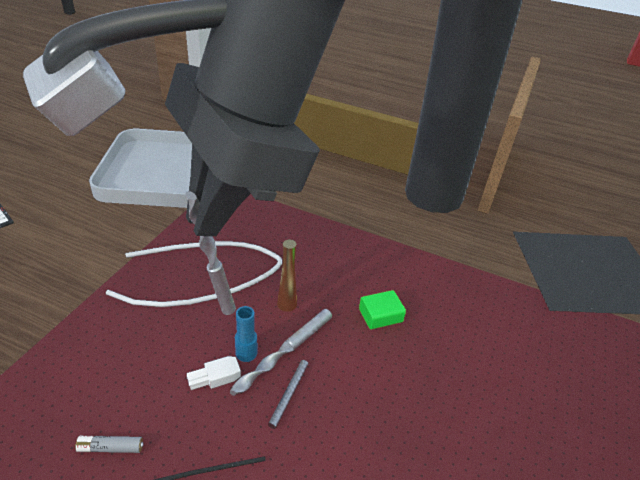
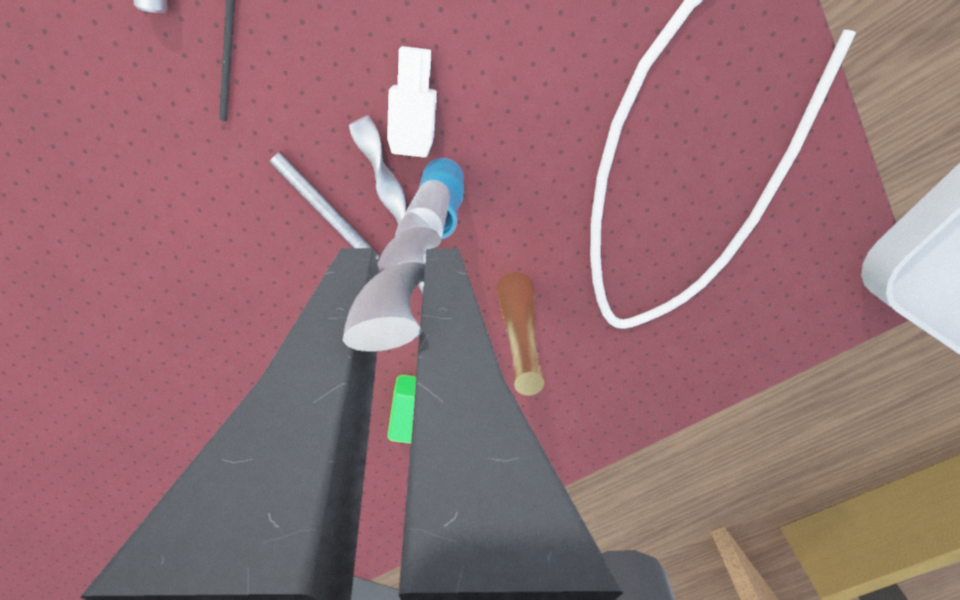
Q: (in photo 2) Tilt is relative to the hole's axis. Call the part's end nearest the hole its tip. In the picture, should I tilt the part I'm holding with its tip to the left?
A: Yes
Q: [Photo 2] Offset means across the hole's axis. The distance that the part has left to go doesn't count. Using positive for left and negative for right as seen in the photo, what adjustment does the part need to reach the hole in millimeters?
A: -2 mm
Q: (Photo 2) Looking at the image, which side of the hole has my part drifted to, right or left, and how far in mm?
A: Left, 2 mm
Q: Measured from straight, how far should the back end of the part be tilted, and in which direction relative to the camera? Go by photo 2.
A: 10°, away from the camera
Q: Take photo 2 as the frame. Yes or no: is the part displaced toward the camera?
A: Yes
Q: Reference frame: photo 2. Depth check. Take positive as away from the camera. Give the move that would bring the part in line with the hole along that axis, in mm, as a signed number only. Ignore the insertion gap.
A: +13
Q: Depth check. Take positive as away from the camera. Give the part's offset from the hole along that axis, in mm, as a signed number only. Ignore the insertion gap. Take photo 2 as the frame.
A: -13
